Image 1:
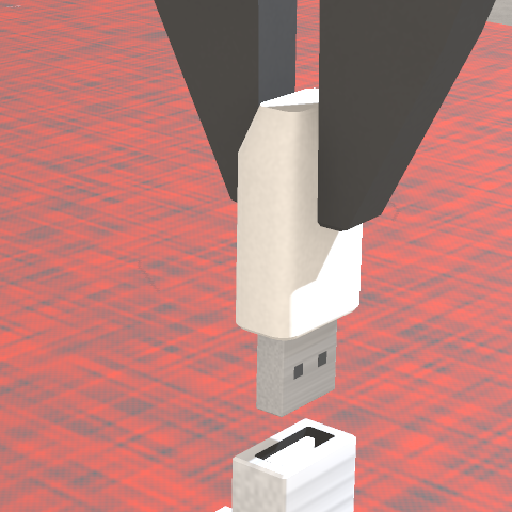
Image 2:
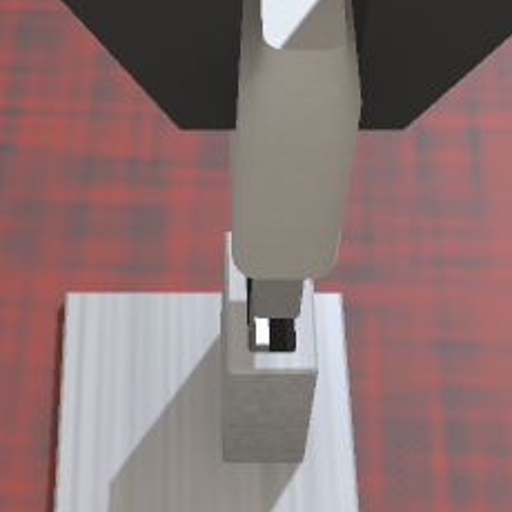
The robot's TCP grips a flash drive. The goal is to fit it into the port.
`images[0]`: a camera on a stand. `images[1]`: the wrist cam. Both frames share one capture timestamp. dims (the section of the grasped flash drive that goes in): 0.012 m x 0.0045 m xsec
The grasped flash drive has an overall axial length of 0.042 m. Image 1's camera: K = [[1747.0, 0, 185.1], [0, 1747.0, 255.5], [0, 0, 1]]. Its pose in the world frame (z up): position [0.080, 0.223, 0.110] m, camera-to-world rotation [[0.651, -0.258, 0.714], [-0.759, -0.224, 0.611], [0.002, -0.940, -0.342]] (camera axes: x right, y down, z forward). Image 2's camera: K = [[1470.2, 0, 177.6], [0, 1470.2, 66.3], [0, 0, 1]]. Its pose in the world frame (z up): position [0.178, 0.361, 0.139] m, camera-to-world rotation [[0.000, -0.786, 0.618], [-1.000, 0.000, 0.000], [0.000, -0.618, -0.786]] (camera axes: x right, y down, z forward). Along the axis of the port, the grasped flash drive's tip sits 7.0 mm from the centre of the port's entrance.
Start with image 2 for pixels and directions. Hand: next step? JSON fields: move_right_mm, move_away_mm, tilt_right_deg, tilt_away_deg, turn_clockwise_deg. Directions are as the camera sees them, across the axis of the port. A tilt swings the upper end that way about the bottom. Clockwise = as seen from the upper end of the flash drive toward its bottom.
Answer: {"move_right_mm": -0.1, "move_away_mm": 0.2, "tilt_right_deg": 0, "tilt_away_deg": 0, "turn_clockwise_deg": 0}
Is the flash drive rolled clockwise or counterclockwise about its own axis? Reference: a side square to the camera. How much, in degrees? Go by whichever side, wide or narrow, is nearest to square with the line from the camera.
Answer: counterclockwise, 7 deg
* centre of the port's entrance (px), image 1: (295, 445)
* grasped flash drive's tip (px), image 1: (295, 399)
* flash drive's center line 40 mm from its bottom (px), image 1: (303, 112)
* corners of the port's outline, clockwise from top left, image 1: (253, 455), (308, 425), (336, 435), (281, 466)
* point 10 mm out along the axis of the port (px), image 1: (297, 378)
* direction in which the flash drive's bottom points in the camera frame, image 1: [0.00, 0.94, 0.34]
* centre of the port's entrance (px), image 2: (270, 298)
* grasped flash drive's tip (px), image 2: (274, 265)
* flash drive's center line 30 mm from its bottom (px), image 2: (292, 81)
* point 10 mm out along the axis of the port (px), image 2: (275, 248)
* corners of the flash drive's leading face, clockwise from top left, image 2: (249, 214), (293, 214), (299, 319), (253, 319)
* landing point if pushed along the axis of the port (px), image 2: (270, 299)
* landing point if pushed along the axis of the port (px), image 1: (294, 446)
